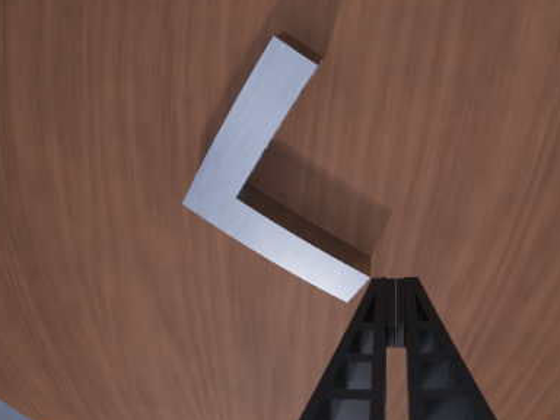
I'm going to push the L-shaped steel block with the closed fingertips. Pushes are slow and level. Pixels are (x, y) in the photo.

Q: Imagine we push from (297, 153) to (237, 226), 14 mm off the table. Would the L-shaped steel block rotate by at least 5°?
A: No.
